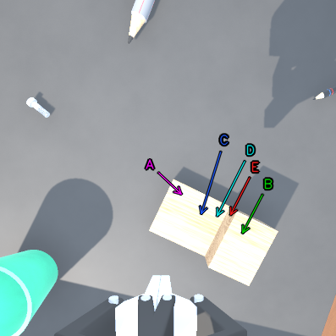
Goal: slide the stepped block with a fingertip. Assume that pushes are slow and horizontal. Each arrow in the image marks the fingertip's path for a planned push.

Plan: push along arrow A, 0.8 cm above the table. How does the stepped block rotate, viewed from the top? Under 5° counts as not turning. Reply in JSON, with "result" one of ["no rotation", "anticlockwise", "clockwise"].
{"result": "no rotation"}
